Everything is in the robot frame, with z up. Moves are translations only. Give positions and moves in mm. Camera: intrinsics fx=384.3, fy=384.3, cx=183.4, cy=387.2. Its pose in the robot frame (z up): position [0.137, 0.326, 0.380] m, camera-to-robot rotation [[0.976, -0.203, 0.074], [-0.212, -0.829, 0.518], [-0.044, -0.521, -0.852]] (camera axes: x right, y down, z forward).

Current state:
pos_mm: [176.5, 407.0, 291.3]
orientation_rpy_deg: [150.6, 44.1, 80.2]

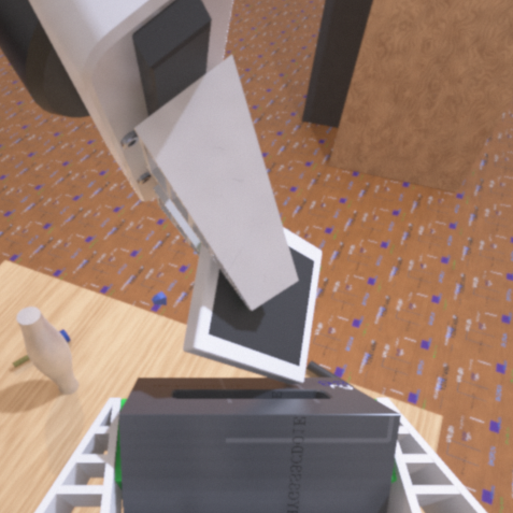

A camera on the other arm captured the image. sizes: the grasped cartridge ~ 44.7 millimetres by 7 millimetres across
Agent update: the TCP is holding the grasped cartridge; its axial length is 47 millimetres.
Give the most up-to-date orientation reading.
[150.6, 44.1, 80.2]
